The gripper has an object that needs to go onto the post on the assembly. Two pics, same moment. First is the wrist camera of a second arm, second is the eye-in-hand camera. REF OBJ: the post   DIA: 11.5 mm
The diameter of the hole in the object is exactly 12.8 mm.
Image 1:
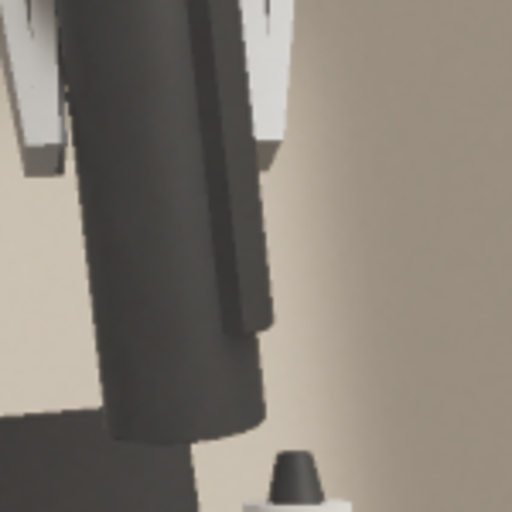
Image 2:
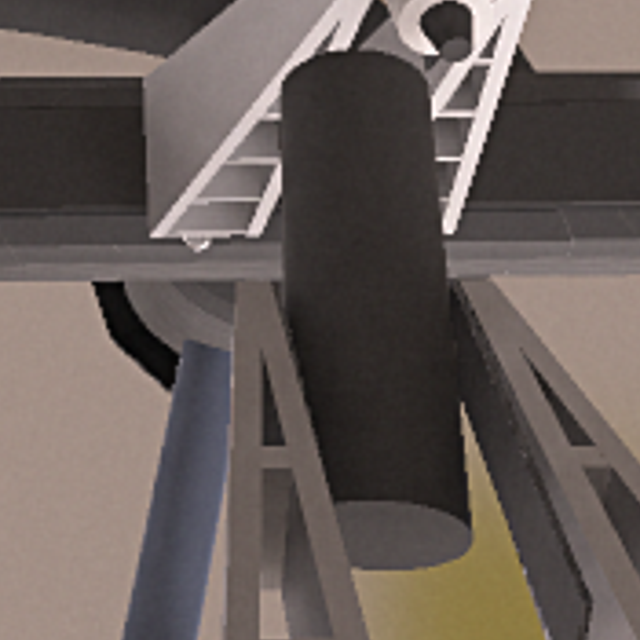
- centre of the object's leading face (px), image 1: (185, 425)
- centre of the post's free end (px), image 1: (294, 451)
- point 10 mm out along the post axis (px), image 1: (289, 350)
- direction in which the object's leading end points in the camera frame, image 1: [0.12, 0.99, 0.06]
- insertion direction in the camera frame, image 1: [0.02, 0.99, -0.12]
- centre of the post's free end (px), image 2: (456, 50)
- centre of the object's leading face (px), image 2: (353, 91)
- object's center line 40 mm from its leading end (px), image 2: (375, 463)
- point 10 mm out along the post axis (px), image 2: (479, 117)
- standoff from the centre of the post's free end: 3 mm
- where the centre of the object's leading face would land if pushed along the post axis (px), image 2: (349, 72)
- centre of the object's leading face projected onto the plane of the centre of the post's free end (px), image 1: (186, 455)

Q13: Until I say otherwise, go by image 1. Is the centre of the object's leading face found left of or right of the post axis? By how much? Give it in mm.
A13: left, 10 mm

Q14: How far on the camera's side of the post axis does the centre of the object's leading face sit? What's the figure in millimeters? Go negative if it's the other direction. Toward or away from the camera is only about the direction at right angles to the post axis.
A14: 5

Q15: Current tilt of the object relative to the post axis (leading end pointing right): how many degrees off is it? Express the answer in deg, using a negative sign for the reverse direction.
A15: 4

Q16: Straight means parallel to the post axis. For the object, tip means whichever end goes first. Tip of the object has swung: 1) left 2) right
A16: 2

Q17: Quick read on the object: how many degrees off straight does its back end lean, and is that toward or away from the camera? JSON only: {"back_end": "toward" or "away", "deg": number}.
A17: {"back_end": "toward", "deg": 12}

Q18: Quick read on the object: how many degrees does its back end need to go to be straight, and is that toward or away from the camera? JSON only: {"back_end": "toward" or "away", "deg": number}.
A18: {"back_end": "away", "deg": 12}
